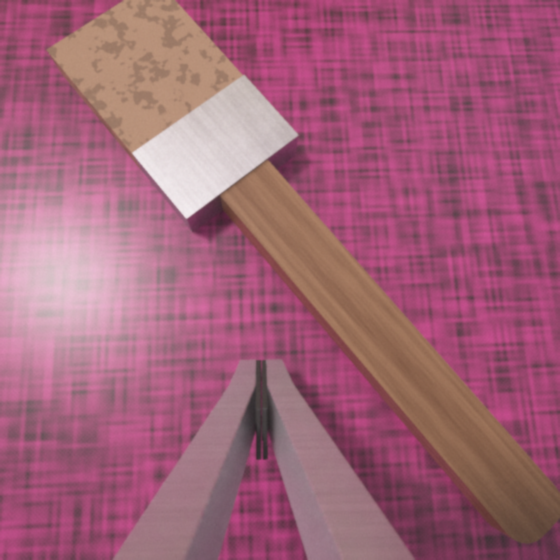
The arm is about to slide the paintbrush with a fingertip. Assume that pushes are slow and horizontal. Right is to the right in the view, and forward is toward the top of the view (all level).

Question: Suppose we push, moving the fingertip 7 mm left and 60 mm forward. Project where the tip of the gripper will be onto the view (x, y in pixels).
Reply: (239, 178)

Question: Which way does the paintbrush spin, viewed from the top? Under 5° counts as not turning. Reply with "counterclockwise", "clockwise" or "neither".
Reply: neither

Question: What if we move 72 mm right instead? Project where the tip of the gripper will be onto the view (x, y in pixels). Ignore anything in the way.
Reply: (519, 380)
